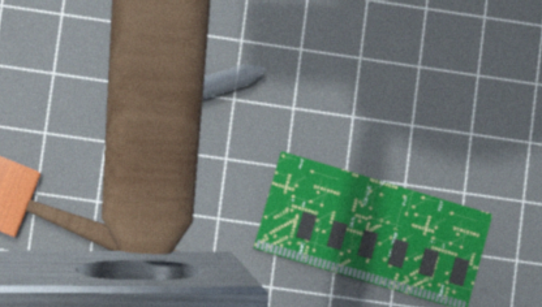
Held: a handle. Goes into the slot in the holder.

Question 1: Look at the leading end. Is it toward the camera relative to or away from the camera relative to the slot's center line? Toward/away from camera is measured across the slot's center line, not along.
Toward

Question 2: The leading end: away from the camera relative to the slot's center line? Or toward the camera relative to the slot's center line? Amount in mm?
Toward, 2.1 mm

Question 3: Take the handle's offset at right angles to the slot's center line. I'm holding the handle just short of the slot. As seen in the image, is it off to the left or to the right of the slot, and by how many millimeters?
To the right, 0.8 mm

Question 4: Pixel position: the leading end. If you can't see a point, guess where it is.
x=145, y=250

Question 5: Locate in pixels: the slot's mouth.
x=138, y=269

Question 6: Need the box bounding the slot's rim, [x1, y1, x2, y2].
[76, 260, 201, 280]

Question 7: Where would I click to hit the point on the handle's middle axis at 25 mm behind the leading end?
x=158, y=43

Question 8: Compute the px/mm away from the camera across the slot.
1.6

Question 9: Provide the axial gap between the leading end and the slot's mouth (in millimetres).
2.9 mm

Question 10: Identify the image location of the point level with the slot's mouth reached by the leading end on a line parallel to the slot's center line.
x=144, y=273
